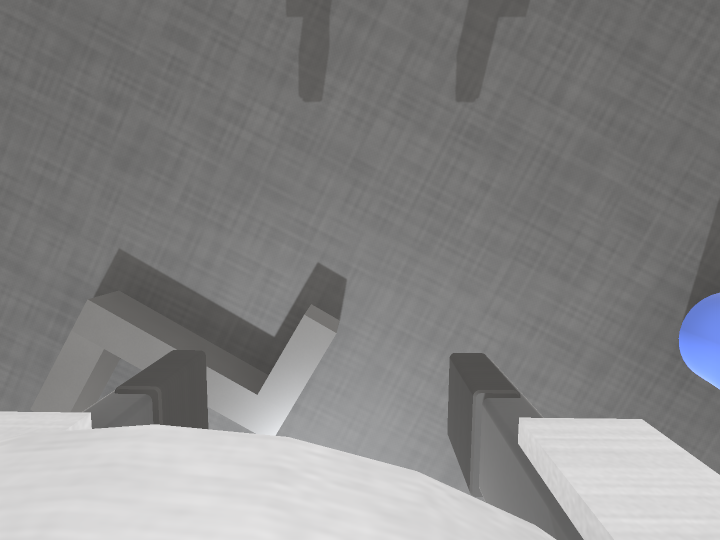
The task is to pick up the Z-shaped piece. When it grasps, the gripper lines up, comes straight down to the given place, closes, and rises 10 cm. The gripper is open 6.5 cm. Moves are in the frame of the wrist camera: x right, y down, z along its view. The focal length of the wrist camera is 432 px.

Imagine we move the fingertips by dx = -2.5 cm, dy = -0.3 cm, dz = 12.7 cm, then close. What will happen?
It's held firmly, and lifts cleanly.

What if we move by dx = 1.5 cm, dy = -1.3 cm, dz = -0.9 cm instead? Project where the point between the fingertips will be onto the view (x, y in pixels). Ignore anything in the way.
[386, 352]

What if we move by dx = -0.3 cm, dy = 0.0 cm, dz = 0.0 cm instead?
[314, 393]
